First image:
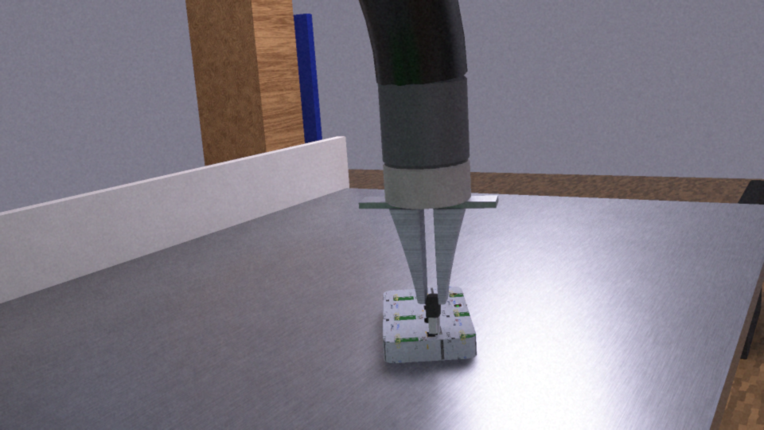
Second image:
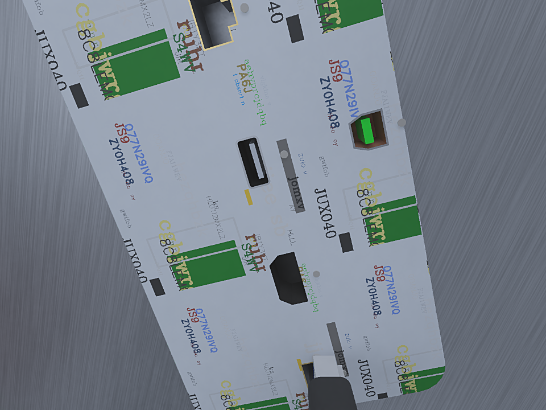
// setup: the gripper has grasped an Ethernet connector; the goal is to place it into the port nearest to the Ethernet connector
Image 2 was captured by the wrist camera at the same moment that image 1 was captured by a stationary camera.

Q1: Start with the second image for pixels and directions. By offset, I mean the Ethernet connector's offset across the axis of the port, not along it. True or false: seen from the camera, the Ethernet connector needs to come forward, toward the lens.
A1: False

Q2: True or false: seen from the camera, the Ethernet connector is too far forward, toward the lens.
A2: True

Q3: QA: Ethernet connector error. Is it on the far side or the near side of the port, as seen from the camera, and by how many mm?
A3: Near side, 2.8 mm

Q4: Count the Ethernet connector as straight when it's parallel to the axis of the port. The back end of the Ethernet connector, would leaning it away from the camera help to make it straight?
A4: Yes

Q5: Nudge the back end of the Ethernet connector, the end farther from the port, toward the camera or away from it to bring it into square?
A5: Away from it

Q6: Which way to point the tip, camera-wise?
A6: Toward the camera.

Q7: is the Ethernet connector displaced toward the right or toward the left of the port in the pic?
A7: toward the right

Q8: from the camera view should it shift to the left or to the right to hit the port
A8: to the left

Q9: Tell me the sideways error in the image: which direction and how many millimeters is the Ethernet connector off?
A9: Right, 2.4 mm

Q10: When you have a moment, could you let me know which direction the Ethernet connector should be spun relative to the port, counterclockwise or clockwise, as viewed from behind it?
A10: Counterclockwise
